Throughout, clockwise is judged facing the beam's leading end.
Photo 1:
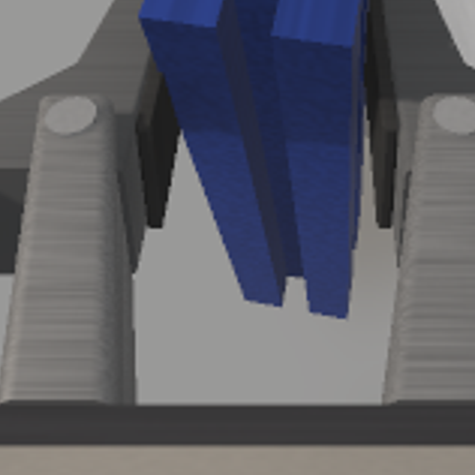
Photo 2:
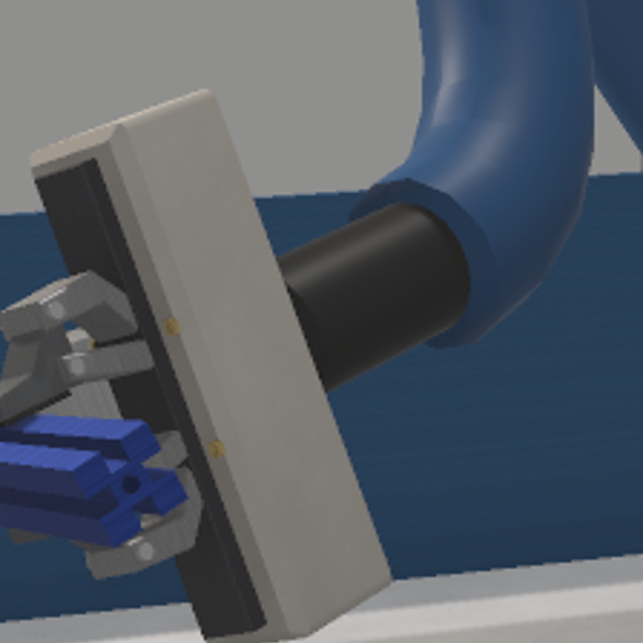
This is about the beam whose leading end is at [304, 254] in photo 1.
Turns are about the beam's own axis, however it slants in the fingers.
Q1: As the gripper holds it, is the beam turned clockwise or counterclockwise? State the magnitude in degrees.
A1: Counterclockwise, 10°
